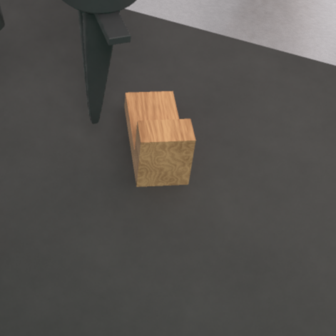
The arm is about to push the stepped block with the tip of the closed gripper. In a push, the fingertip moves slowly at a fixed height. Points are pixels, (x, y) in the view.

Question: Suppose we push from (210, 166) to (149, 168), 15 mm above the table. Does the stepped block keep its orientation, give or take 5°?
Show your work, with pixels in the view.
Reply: In the view, it goes mostly left.
The center of mass is at (158, 139).
The push's line passes below the center of mass.
Pushing left, below the center of mass, turns it clockwise.
Answer: No
